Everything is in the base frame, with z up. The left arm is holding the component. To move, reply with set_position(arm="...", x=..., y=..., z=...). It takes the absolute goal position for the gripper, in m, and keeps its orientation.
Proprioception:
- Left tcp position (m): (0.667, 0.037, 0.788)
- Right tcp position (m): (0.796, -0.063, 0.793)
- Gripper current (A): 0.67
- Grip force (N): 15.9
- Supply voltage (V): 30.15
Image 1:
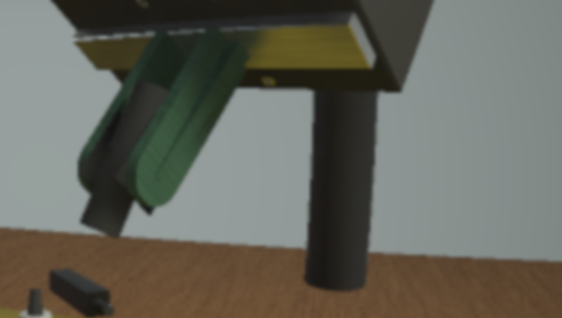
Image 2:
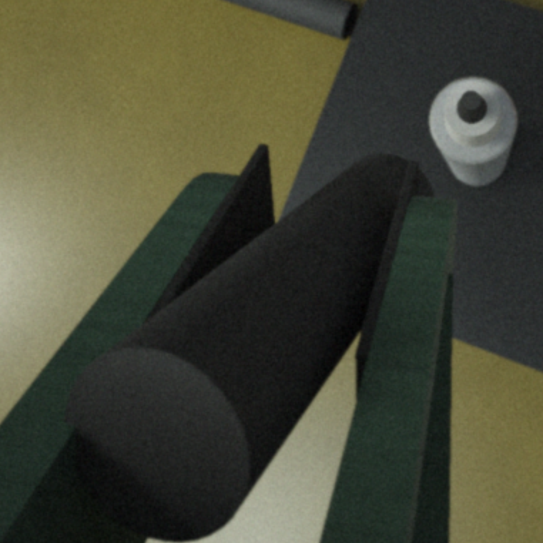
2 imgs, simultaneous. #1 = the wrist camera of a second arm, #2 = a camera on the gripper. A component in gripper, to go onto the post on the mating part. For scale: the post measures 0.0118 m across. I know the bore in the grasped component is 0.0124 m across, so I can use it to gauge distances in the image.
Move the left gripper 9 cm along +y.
set_position(arm="left", x=0.667, y=0.127, z=0.788)
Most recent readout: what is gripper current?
0.67 A
